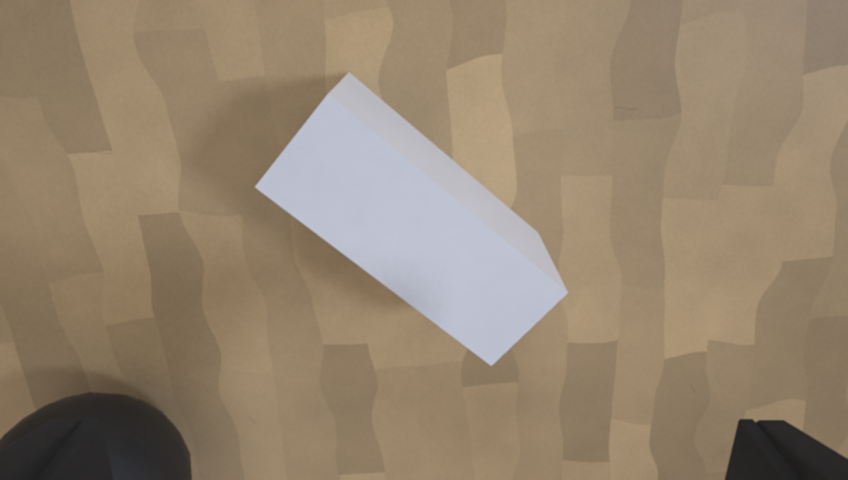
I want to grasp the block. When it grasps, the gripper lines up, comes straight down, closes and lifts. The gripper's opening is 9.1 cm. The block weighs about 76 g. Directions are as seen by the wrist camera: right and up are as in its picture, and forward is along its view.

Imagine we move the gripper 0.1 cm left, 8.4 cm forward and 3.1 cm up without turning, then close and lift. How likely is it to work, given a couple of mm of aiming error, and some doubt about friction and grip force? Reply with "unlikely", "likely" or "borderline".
likely

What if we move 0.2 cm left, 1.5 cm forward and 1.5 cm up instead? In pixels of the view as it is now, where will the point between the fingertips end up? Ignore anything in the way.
[406, 335]

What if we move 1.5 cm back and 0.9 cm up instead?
[419, 421]

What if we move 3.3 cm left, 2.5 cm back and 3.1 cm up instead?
[108, 236]

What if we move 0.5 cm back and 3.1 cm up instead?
[419, 238]

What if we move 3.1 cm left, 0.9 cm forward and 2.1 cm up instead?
[225, 301]
